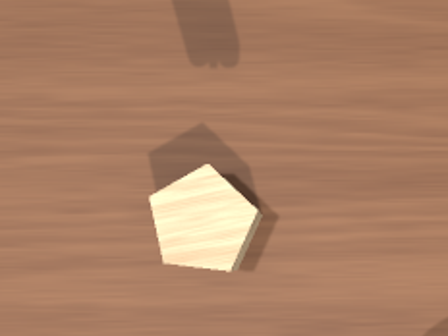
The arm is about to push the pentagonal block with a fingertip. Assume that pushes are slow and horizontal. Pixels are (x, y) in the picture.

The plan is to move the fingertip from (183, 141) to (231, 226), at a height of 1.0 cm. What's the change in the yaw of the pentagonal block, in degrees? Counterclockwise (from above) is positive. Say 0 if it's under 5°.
-45
